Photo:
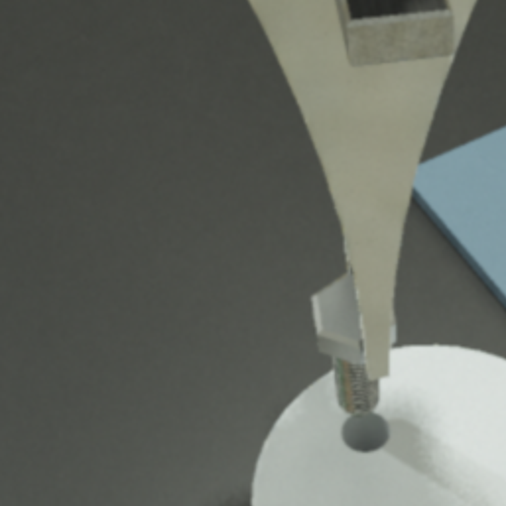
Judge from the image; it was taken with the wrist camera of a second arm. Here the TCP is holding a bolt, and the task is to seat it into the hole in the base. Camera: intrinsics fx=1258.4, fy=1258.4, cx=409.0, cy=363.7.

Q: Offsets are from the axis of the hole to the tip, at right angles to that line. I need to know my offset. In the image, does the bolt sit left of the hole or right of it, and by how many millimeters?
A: Left of it, 1.2 mm
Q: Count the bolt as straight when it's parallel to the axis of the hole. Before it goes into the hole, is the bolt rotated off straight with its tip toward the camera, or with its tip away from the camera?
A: It's rotated with its tip away from the camera.
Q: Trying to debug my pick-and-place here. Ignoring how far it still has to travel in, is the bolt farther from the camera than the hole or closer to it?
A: Farther
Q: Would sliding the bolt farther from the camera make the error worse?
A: Yes
